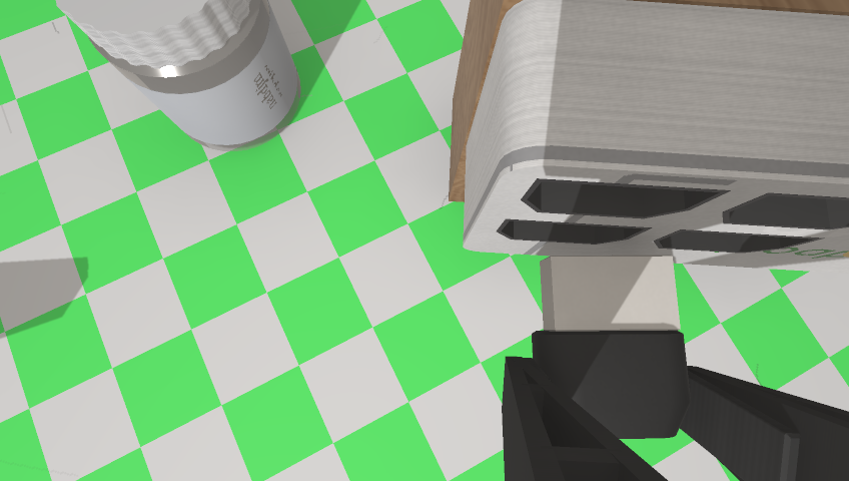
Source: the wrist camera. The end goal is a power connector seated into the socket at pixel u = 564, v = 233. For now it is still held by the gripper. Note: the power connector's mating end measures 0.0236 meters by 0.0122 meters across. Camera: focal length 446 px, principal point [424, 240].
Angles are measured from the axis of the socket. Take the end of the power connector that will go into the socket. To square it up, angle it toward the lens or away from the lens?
Away from the lens
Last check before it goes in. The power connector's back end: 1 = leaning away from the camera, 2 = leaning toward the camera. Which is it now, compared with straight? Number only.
1
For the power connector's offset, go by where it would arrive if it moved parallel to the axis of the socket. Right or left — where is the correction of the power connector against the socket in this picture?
Left
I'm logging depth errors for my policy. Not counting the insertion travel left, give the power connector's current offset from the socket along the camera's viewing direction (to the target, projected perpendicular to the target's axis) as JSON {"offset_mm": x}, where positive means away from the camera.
{"offset_mm": 8.8}
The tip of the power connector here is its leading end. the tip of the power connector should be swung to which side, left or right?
right
